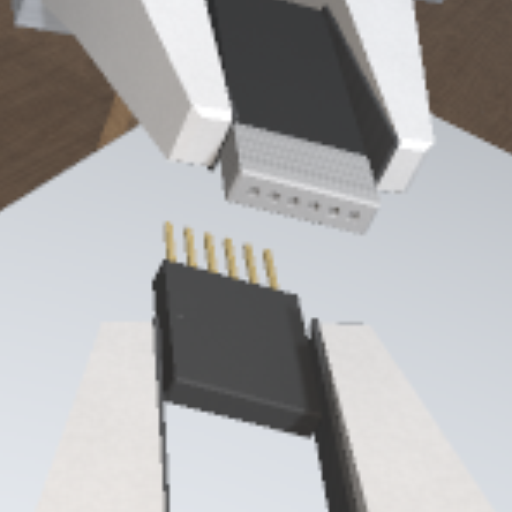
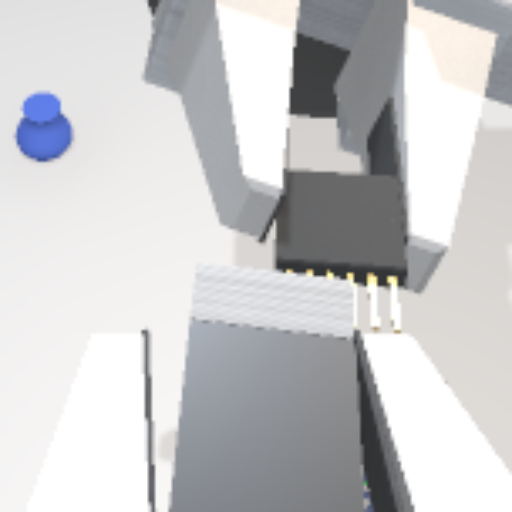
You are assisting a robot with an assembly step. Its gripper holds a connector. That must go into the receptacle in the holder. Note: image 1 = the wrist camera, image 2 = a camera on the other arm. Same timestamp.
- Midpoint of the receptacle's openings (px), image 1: [303, 204]
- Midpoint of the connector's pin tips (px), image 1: [217, 238]
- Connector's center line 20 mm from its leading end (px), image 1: [238, 375]
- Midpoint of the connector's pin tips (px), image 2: [342, 326]
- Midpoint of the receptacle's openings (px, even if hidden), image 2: [272, 285]
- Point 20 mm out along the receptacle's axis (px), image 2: [275, 170]
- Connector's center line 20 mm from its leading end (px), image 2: [337, 203]
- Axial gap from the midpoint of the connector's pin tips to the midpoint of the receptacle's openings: 0.2 cm
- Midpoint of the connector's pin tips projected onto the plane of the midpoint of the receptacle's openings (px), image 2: [343, 336]
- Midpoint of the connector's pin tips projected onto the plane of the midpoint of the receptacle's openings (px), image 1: [216, 228]
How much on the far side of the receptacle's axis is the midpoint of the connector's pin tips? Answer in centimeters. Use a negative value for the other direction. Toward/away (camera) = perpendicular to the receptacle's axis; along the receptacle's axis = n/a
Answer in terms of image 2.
+0.7
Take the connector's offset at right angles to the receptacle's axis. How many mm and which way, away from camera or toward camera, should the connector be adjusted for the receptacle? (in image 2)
7 mm toward the camera.
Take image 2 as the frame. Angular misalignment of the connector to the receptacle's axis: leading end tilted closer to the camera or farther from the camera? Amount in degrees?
Farther, 2°
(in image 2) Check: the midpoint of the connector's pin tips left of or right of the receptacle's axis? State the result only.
Right
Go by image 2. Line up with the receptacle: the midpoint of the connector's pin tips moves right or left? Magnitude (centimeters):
Left, 0.8 cm
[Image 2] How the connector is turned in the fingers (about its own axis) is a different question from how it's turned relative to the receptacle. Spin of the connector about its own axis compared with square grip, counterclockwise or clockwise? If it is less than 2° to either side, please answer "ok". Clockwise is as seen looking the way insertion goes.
Clockwise
